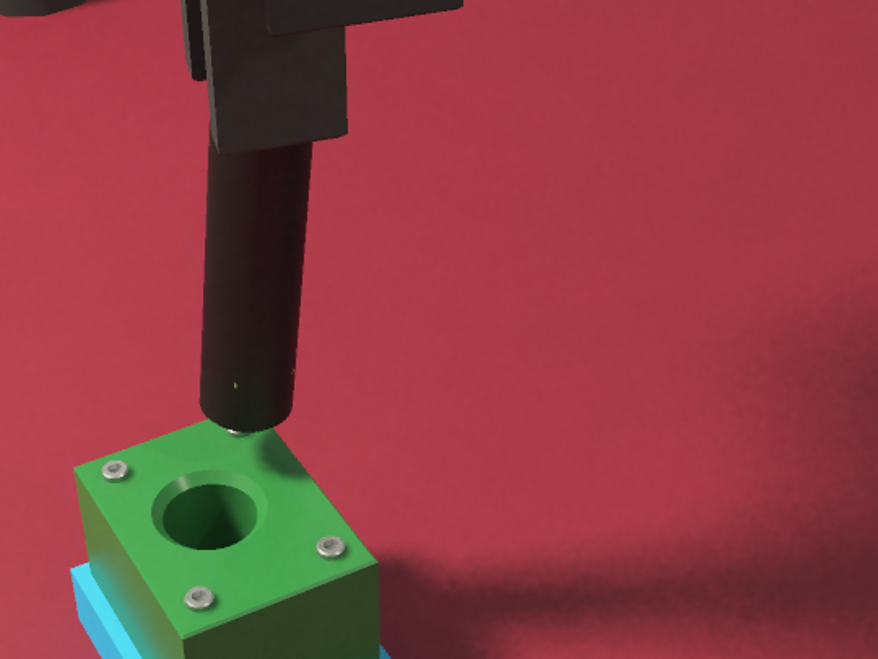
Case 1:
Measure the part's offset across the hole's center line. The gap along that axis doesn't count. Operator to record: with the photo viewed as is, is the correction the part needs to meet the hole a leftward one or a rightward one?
Leftward
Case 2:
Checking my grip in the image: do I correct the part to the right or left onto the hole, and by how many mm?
Left, 7.4 mm
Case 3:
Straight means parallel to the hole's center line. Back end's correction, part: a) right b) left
b
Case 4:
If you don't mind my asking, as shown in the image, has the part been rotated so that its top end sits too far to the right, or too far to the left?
Its top end sits 6° too far to the right.
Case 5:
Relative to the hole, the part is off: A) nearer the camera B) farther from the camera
B
